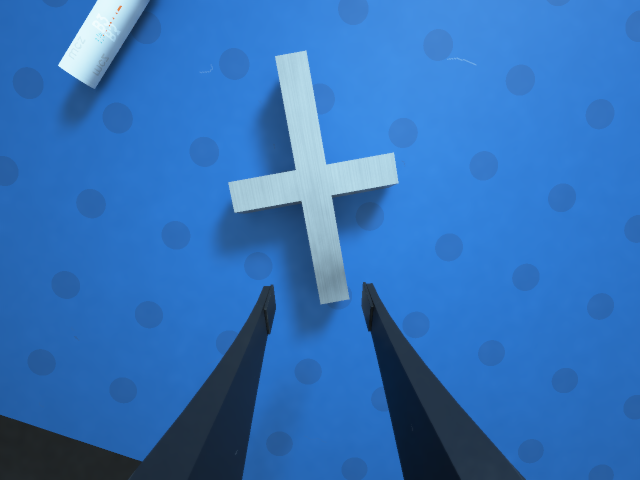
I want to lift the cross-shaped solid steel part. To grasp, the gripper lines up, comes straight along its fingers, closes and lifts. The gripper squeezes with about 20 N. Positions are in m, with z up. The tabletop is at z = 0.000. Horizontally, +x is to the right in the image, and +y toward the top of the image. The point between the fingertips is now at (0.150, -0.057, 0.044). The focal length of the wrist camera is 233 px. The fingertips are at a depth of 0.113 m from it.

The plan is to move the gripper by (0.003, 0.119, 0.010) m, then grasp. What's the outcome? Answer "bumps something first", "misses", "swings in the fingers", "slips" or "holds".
misses
